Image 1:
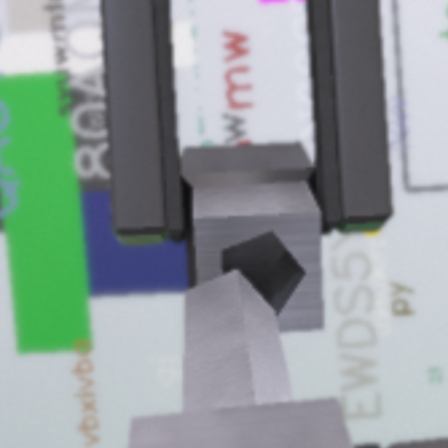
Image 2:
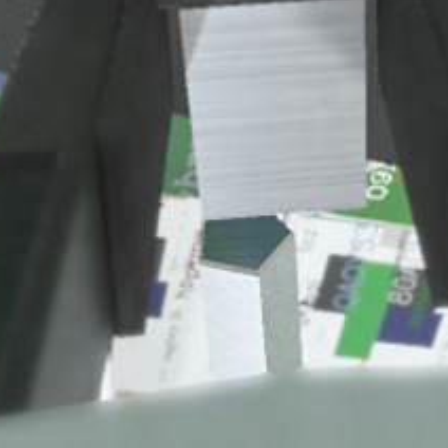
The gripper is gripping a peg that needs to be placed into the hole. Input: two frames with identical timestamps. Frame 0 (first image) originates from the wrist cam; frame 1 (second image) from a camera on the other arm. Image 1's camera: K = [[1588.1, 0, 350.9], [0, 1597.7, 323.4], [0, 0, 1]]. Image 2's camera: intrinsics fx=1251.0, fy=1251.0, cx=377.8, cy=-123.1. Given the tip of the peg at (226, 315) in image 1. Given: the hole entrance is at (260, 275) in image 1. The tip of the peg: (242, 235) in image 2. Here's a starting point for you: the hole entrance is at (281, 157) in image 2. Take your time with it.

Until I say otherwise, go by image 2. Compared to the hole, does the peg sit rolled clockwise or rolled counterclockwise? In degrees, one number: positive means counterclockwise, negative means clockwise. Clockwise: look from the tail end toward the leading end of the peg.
2

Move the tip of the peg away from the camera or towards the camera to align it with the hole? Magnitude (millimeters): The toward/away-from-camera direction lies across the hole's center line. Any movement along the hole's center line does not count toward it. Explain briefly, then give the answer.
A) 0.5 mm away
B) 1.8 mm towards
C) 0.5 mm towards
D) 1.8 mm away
Image 2: leading end at (242, 235), hole at (281, 157)
Image 1: leading end at (226, 315), hole at (260, 275)
Let g be the gap along the axis, d the offset away from image 2's camera, and s the offset to the right in image 2
s ≈ -4.3 mm
In image 2 it looks 7.3 mm out along the axis: 0.71 g - 0.7 d - 0.02 s = 7.3
In image 1 it looks 3.5 mm out along the axis: 0.21 g + 0.96 d + 0.17 s = 3.5
Solving: g = 11.9 mm, d = 1.8 mm
Final answer: B

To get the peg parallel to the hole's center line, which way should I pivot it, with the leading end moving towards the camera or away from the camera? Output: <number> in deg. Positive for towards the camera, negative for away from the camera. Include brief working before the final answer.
Leading end at (242, 235)
20 mm back along its center line: (253, 362)
If it were straight, that would be at (253, 362)
The difference has a component of 0.0 px away from the camera
At about 7.85 px/mm, that's 0.0 / 7.85 = 0.0 mm
Its tail end leans asin(0.0 / 20) = 0° that way
Final answer: 0

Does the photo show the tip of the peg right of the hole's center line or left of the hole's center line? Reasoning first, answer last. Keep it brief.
Leading end at (242, 235), hole at (281, 157)
Gap along the axis ≈ 12.0 mm
Pushed straight in, it lands at (235, 147)
Its miss has a component of 45.5 px left
Scale that way ≈ 10.6 px/mm
Offset = 45.5 / 10.6 = 4.3 mm
Final answer: Left

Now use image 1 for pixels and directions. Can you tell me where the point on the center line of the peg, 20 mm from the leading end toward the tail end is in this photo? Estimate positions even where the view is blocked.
(230, 362)

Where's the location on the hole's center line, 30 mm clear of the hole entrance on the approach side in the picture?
(273, 337)

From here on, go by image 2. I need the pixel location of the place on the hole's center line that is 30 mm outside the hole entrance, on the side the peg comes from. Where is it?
(293, 360)

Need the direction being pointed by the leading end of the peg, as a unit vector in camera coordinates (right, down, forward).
[0.00, -0.85, -0.53]

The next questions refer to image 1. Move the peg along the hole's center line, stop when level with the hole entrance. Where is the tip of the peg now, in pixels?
(223, 291)

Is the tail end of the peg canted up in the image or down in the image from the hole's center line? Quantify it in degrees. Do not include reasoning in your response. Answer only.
0°
